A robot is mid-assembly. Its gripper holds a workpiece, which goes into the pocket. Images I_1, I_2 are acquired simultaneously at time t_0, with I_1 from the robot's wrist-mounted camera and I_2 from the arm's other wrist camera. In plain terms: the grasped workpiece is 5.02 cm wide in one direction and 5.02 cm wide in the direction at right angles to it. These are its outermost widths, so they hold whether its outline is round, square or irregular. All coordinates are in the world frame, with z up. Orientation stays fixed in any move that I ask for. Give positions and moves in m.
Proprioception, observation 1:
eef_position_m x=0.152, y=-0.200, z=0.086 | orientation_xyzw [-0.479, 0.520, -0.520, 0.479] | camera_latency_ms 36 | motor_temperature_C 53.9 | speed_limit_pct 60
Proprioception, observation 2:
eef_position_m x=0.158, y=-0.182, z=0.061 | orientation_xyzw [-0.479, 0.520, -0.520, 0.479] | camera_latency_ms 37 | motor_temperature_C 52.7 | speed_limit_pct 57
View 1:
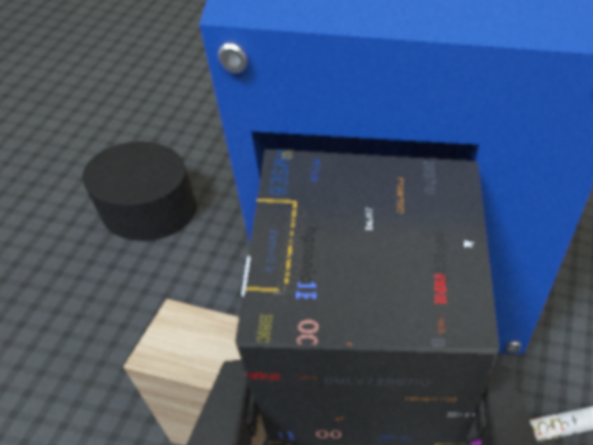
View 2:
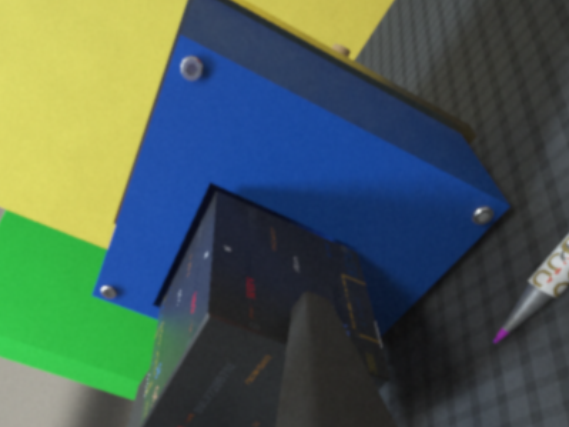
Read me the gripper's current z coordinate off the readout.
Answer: 0.061
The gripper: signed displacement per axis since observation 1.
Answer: x=0.006, y=0.018, z=-0.025
